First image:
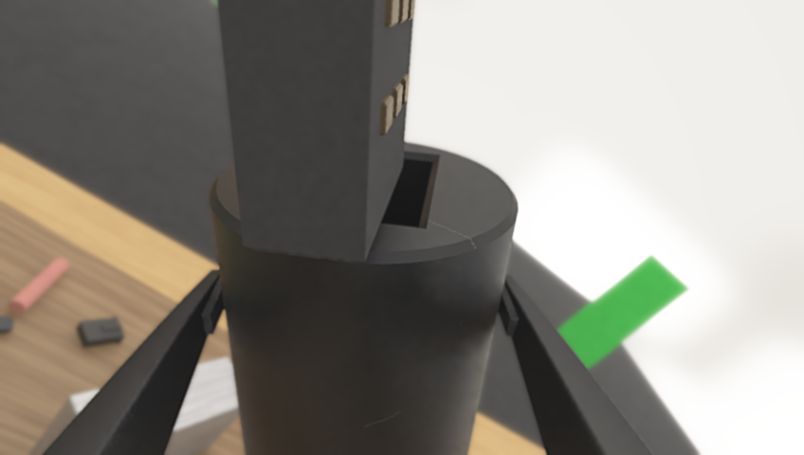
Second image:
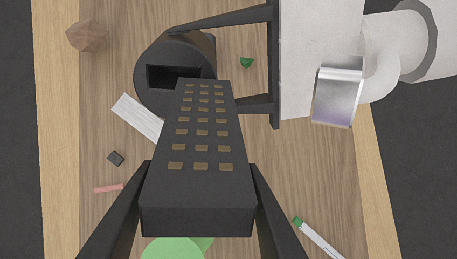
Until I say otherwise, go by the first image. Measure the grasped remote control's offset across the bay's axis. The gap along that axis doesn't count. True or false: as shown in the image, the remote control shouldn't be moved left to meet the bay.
True
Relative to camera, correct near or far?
Far
